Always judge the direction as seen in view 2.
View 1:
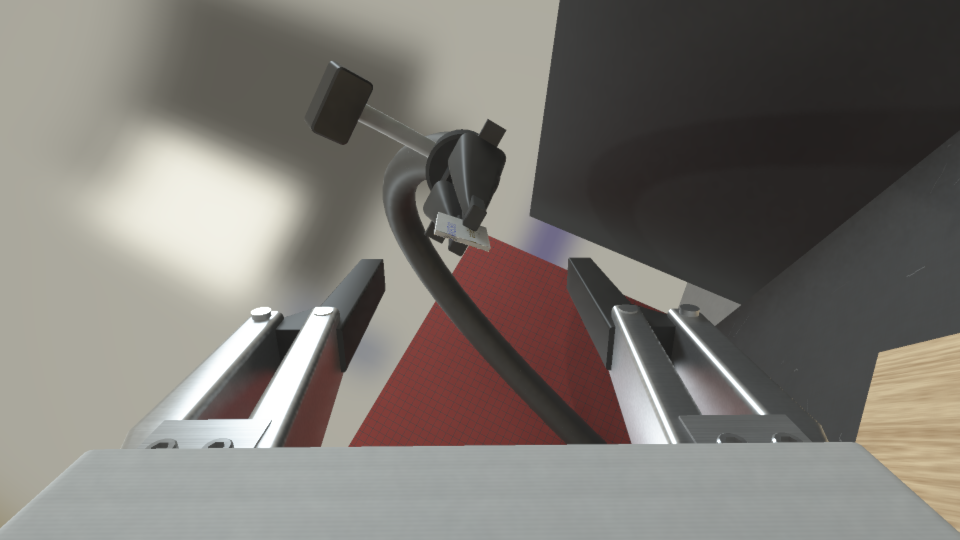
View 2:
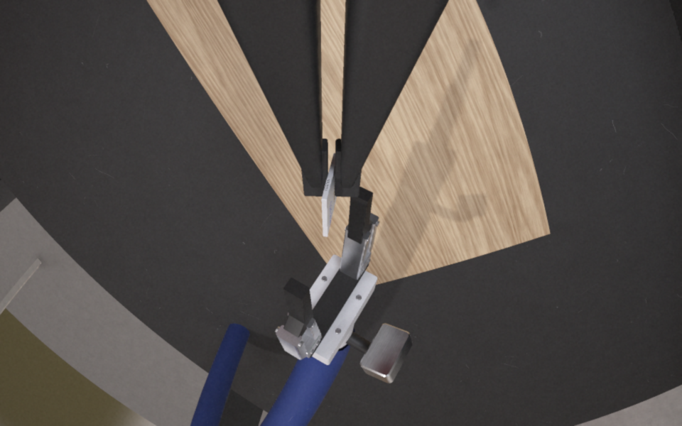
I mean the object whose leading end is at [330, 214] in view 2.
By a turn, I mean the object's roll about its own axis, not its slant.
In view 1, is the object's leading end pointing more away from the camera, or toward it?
Toward

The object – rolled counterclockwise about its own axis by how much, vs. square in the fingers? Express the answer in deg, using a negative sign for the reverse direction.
-10
